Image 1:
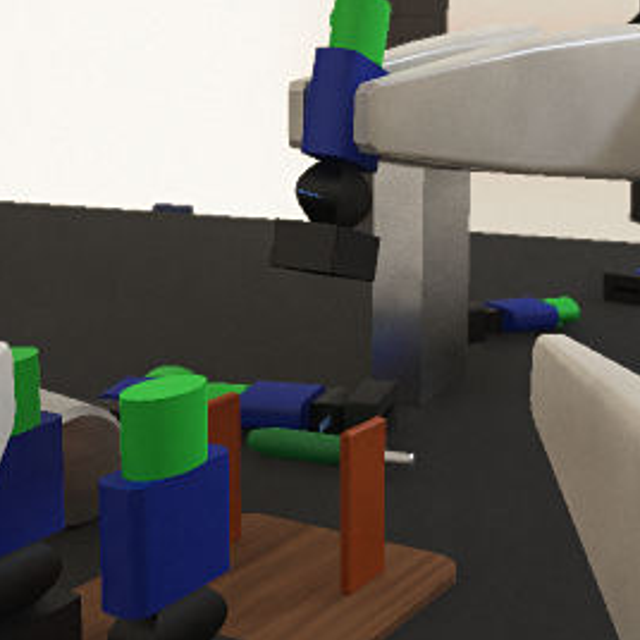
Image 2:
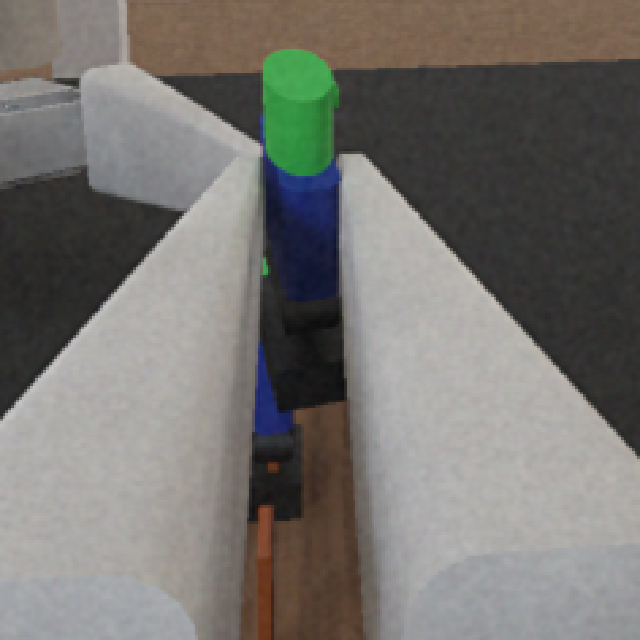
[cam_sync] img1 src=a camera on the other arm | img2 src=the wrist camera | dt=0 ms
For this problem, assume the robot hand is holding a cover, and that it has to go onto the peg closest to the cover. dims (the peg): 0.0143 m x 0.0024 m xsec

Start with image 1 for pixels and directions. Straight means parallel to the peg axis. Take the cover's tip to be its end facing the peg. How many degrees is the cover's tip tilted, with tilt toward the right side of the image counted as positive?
-8°
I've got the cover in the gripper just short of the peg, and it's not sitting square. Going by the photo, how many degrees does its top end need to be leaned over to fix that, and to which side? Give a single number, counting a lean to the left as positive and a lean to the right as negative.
8°
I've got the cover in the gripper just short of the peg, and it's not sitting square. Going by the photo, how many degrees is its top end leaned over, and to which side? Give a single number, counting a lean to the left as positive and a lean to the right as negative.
-8°
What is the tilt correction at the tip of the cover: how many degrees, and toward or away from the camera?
11° away from the camera
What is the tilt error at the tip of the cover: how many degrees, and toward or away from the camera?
11° toward the camera
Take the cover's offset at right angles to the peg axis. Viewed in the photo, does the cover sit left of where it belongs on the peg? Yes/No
Yes
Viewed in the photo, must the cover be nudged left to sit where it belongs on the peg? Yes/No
No
